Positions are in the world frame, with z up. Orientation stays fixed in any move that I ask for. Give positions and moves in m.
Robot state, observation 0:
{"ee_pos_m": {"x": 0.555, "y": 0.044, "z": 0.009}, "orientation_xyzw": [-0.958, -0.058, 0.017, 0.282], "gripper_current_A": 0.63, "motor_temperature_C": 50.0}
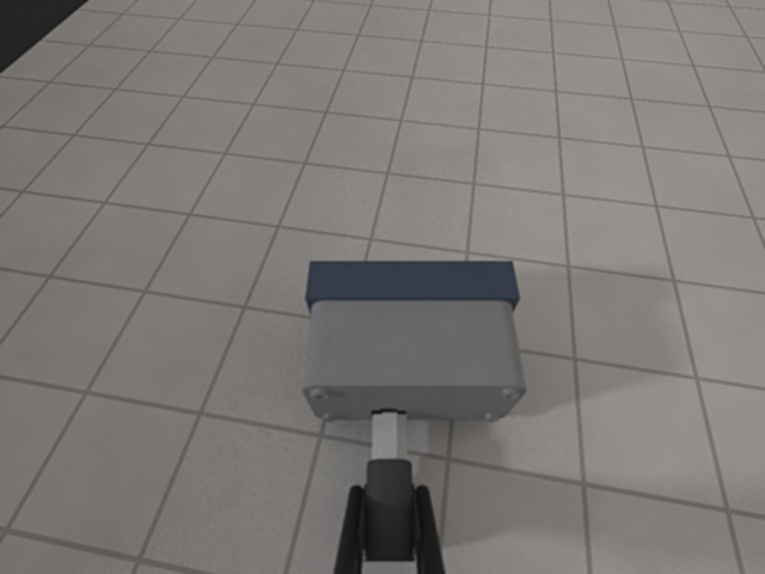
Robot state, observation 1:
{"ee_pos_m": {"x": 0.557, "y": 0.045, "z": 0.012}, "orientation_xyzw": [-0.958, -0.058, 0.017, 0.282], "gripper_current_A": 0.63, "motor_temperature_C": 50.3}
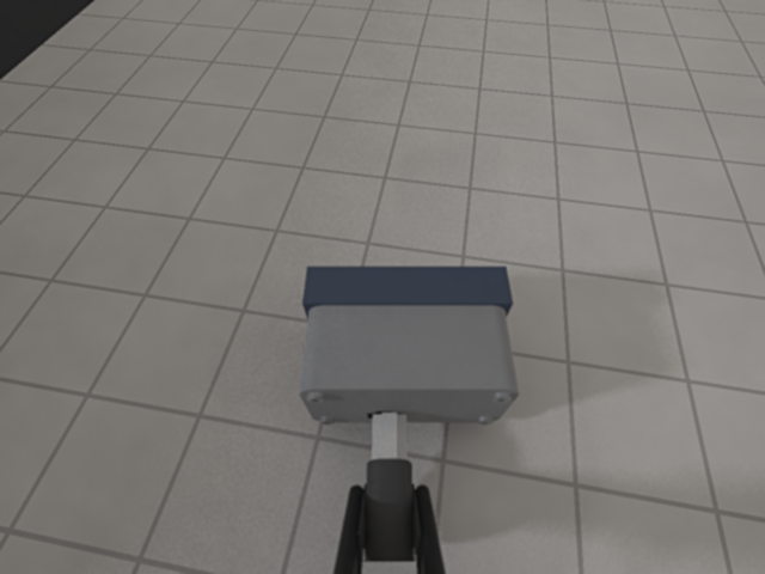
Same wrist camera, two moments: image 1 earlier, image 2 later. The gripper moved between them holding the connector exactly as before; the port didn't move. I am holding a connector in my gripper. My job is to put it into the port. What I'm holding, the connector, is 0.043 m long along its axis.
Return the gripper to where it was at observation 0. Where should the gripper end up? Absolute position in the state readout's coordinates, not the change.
{"x": 0.555, "y": 0.044, "z": 0.009}
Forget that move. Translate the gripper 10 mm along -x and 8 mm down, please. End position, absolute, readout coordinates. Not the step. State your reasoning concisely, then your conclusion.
Now at {"x": 0.557, "y": 0.045, "z": 0.012}
Move by {"x": -0.010, "y": 0.000, "z": -0.008}
x: 0.557 - 0.010 = 0.547
y: 0.045 + 0.000 = 0.045
z: 0.012 - 0.008 = 0.004
=> {"x": 0.547, "y": 0.045, "z": 0.004}
